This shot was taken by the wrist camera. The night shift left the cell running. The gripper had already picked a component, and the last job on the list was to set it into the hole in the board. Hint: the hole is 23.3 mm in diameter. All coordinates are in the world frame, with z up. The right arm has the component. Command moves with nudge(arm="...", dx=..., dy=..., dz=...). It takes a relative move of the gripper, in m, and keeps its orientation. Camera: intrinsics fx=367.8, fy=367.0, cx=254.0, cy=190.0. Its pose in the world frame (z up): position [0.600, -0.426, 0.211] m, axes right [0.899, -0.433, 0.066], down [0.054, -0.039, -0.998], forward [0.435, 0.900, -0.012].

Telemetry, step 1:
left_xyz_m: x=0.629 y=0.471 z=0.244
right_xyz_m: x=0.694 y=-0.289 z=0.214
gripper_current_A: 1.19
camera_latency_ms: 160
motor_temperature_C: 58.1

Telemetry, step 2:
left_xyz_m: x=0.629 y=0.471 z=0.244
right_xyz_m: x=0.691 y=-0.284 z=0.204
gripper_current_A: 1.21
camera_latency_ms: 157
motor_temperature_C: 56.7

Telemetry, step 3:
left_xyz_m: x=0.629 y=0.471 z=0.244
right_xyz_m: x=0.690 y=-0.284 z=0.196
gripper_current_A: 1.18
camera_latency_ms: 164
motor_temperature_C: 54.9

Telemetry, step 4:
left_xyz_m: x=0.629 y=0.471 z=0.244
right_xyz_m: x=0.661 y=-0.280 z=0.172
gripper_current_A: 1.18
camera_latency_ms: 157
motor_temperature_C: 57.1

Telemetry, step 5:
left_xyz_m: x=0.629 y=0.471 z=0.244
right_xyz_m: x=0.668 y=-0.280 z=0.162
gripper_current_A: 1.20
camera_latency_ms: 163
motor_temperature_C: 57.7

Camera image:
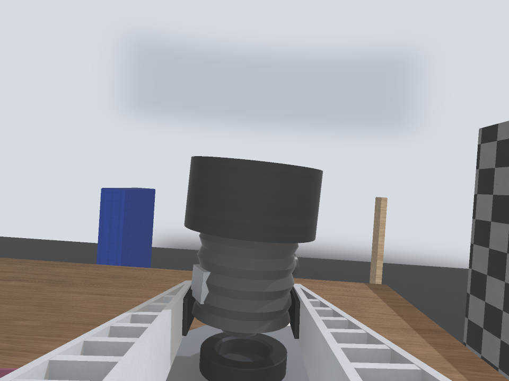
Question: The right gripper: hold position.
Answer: nudge(arm="right", dx=0.000, dy=0.000, dz=0.000)
